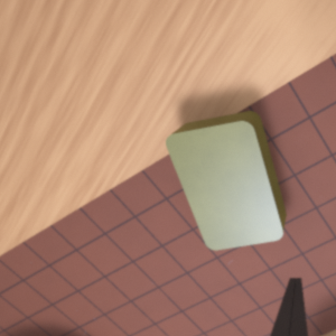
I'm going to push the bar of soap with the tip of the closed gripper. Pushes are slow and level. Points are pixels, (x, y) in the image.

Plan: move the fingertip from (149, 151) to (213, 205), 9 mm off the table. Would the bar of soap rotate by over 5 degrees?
Yes
